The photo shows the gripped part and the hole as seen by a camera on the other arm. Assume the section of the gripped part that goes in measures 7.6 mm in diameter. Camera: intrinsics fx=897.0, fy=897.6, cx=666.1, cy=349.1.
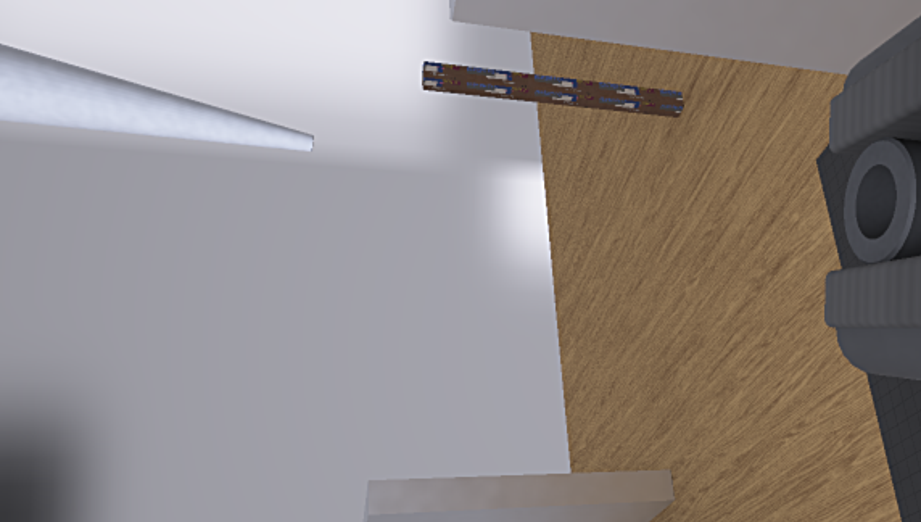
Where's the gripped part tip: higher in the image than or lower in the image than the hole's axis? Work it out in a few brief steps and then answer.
Tip at (312, 143), hole at (875, 202)
Gap along the axis ≈ 57.7 mm
Pushed straight in, it lands at (860, 189)
Its miss has a component of 11.5 px toward the top of the picture
Scale that way ≈ 9.14 px/mm
Offset = 11.5 / 9.14 = 1.3 mm
Answer: Higher
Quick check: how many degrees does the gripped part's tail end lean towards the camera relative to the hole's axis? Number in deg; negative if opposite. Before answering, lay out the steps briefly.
If it were straight, the gripped part would be seen about 92° from end-on
It's seen about 92° from end-on
Its tail end leans 92 - 92 = 0°
Answer: 0
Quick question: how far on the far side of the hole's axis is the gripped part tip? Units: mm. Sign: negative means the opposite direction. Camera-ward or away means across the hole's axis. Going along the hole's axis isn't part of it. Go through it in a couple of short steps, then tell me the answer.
Tip at (312, 143), hole at (875, 202)
Gap along the axis ≈ 57.7 mm
Pushed straight in, it lands at (860, 189)
Its miss has a component of 16.5 px further from the camera
Scale that way ≈ 4.78 px/mm
Offset = 16.5 / 4.78 = 3.5 mm
Answer: 3.5
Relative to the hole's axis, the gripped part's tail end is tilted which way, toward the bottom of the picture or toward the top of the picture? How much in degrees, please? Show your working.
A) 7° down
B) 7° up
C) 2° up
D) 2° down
Tip at (312, 143)
20 mm back along its center line: (58, 93)
If it were straight, that would be at (57, 122)
The difference has a component of 28.4 px toward the top of the picture
At about 12.27 px/mm, that's 28.4 / 12.27 = 2.3 mm
Its tail end leans asin(2.3 / 20) = 7° that way, so its tip points toward the bottom of the picture
Answer: B
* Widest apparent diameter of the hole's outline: 75 px
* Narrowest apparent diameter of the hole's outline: 40 px
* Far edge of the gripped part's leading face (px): (313, 143)
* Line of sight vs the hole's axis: 58°
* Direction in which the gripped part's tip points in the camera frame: [0.93, 0.13, 0.35]
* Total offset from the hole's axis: 3.7 mm
